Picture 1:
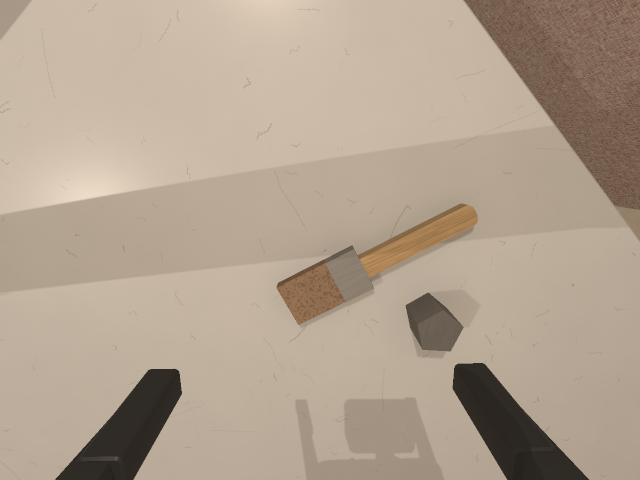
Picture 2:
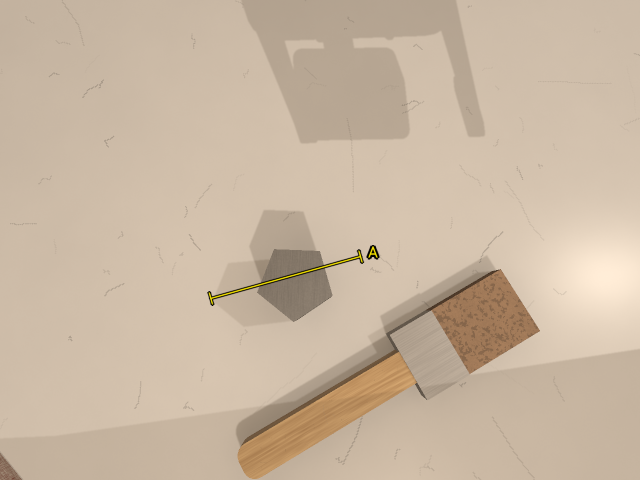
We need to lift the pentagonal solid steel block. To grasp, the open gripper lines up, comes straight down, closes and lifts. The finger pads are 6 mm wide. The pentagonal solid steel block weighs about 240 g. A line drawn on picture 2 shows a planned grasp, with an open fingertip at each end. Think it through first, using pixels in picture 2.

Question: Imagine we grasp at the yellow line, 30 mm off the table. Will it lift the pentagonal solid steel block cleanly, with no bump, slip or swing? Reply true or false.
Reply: Open fingertips: (210, 298) and (360, 256)
Way in: clear.
The fingers overlap it by 6 mm from their tips.
Width at the pads: 33 mm
Once gripped, the pads press on it about 20° from head-on.
Weight: about 240 g
Center of mass: (297, 284), 4 mm horizontally from the middle of where it's gripped
The pads can hold that.
Answer: true
